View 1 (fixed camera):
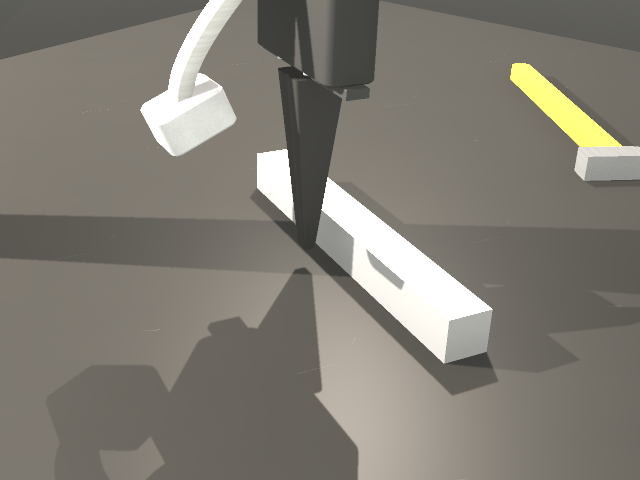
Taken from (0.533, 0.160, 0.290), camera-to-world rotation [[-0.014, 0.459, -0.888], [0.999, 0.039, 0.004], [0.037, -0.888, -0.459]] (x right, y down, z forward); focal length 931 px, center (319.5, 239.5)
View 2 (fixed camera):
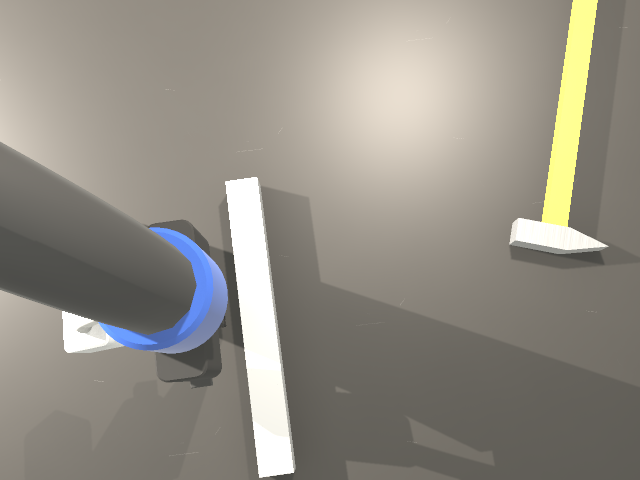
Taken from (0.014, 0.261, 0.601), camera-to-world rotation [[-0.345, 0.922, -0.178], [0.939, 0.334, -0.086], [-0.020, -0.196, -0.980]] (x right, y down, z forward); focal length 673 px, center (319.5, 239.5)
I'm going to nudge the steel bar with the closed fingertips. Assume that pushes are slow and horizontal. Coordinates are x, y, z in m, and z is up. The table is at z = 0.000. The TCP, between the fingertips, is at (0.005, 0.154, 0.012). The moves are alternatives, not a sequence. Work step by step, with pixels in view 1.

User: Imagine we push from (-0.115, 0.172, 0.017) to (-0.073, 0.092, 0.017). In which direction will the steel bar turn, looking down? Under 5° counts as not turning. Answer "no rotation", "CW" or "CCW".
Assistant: Center of mass: (355, 238)
Path: (334, 168) to (223, 186)
Looking along the push, its line passes 0.103 m right of the center of mass.
Pushing on the right turns it counterclockwise.
Answer: CCW

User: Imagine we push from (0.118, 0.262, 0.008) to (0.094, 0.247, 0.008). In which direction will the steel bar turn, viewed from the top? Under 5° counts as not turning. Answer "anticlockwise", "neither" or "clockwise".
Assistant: Center of mass: (355, 238)
Path: (502, 360) to (468, 334)
Looking along the push, its line passes 0.001 m left of the center of mass.
That leaves almost no lever to turn it.
Answer: neither

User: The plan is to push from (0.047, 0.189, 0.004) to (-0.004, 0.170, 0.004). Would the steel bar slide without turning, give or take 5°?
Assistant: Center of mass: (355, 238)
Path: (361, 292) to (331, 252)
Looking along the push, its line passes 0.015 m left of the center of mass.
The fingertip meets that side 82° from head-on, so it slides along it, and the force ends up near the center of mass.
Answer: Yes.
